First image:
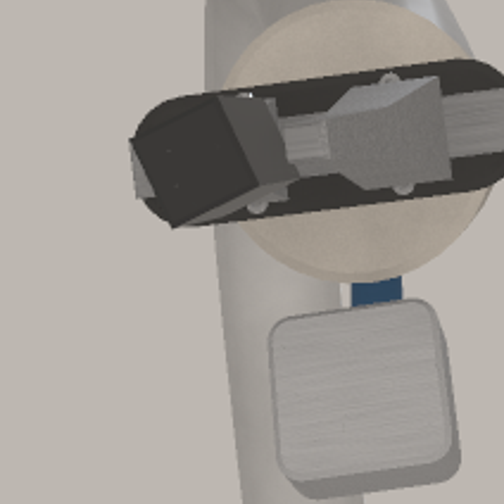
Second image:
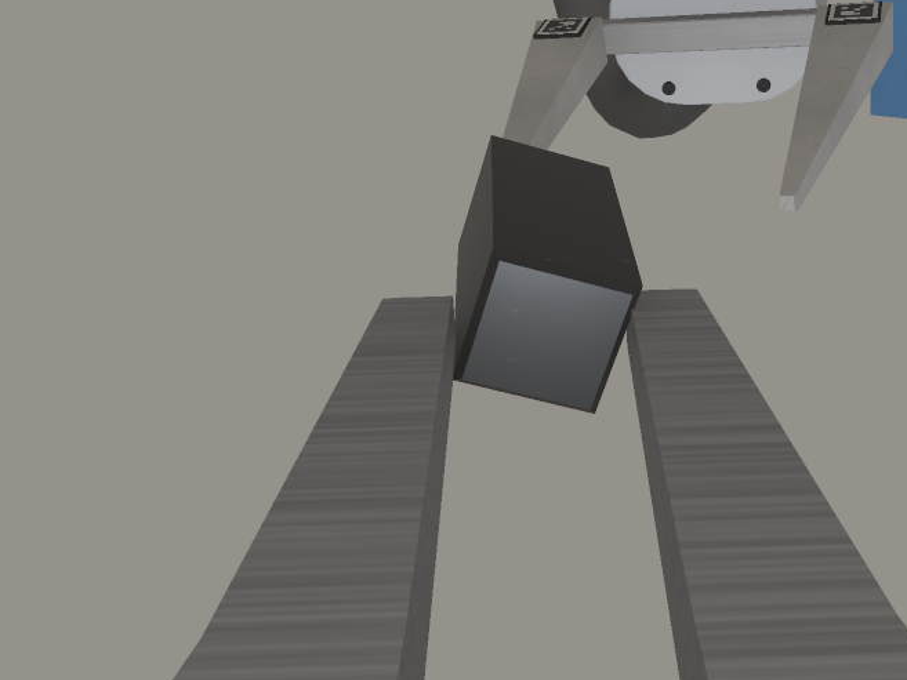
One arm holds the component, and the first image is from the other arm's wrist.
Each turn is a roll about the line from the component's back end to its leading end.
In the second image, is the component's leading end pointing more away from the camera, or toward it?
Away

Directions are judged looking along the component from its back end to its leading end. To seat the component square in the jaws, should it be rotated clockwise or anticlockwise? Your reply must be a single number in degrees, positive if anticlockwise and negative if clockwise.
+18.5

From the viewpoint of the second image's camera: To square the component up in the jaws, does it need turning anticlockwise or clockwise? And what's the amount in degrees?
18.5° anticlockwise
